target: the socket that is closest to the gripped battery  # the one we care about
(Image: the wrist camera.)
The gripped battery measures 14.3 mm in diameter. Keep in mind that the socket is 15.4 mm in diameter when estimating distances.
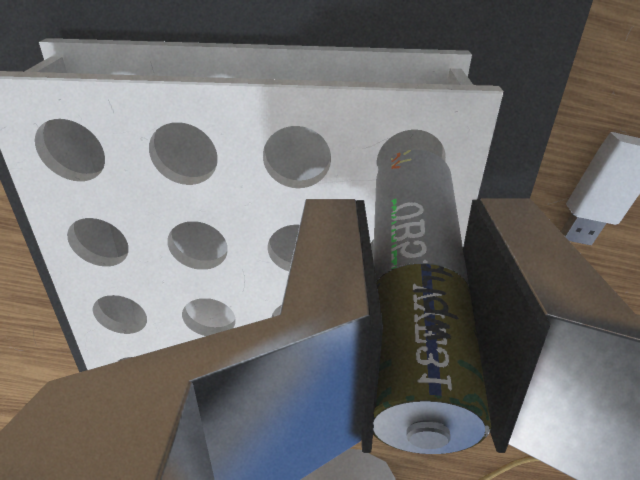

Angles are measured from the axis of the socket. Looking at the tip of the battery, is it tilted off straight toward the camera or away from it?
Toward
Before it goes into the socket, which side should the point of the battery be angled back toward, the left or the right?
It should be angled back toward the left.
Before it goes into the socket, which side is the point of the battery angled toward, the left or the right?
It's angled toward the right.
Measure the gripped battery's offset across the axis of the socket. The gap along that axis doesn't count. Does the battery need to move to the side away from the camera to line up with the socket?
Yes
